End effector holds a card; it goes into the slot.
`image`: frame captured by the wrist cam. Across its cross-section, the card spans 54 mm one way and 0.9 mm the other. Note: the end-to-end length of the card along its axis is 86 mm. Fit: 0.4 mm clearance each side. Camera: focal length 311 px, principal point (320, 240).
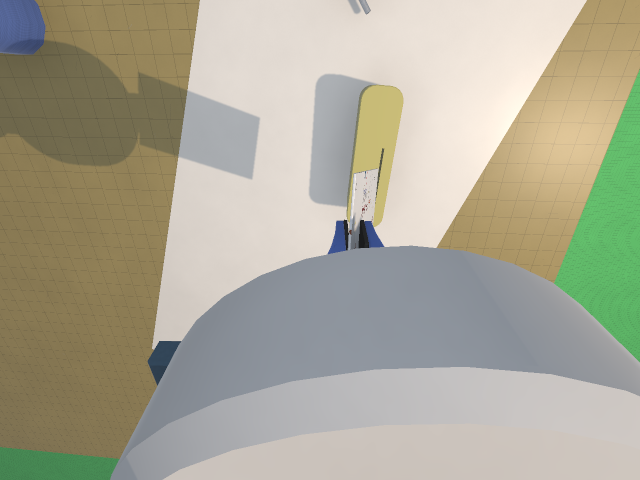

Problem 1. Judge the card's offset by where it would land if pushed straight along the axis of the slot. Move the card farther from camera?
Yes
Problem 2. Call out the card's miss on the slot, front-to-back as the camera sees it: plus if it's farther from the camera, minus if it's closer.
-3.2 mm
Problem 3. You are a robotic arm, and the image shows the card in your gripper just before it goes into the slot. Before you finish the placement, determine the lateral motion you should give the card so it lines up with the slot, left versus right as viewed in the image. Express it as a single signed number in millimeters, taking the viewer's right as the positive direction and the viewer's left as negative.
+7.6 mm
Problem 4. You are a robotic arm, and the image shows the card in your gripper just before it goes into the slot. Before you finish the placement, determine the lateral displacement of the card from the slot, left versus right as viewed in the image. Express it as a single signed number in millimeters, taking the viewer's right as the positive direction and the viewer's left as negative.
-7.6 mm
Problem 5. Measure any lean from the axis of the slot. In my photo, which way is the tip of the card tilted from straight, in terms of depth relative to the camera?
Away from the camera
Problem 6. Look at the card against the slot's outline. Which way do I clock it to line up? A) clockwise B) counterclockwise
A
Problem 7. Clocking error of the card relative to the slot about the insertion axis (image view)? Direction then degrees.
CCW 3 deg
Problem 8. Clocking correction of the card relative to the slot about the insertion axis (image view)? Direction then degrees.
CW 3 deg
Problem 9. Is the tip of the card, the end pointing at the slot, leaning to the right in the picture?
Yes
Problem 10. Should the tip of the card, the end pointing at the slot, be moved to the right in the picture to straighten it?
No
